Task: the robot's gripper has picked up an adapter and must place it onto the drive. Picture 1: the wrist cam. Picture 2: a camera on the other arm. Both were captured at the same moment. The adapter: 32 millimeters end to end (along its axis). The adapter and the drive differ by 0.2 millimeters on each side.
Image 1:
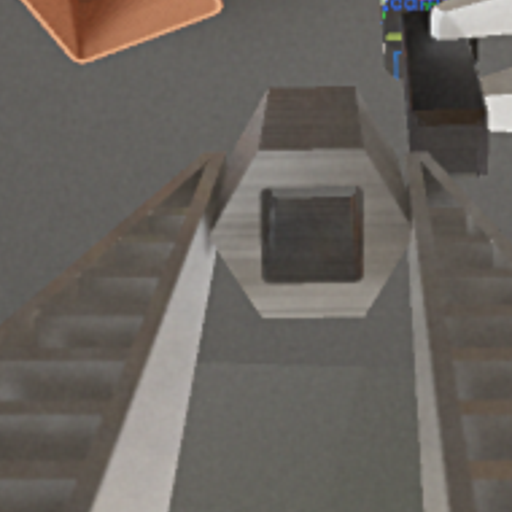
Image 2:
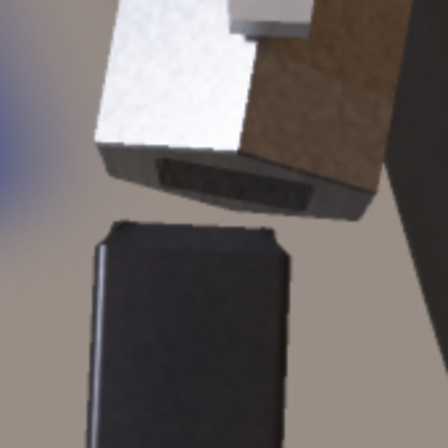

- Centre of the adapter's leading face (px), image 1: [313, 157]
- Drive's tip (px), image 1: [450, 149]
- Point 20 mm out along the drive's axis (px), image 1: [461, 209]
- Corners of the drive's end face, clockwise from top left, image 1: [418, 121], [483, 119], [482, 177], [419, 179]
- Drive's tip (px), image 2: [192, 237]
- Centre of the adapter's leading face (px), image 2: [234, 185]
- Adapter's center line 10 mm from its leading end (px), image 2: [255, 67]
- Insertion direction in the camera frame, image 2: [-0.04, 1.00, -0.03]
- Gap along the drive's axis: 8.6 mm
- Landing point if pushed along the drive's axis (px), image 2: [229, 288]
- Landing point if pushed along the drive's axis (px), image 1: [315, 134]

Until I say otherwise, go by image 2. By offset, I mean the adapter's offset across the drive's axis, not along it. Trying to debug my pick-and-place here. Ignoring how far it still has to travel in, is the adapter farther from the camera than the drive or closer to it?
Farther

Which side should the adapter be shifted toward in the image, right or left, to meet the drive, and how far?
Left, 2.9 mm

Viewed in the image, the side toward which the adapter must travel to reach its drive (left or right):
Left

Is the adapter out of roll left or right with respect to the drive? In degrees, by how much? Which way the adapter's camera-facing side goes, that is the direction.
Left, 2 degrees

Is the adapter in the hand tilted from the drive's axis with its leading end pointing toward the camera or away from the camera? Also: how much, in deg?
Away, 2 degrees

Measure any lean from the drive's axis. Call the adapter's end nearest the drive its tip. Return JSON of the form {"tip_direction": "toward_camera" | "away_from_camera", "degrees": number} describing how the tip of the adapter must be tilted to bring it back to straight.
{"tip_direction": "toward_camera", "degrees": 2}

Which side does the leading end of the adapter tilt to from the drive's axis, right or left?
Left

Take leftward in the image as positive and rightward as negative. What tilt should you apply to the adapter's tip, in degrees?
-8°

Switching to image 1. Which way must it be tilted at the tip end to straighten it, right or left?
right

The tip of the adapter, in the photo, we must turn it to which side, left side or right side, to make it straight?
right

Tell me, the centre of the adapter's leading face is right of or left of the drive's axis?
Left

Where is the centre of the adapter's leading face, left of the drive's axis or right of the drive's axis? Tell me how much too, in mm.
Left, 21.9 mm
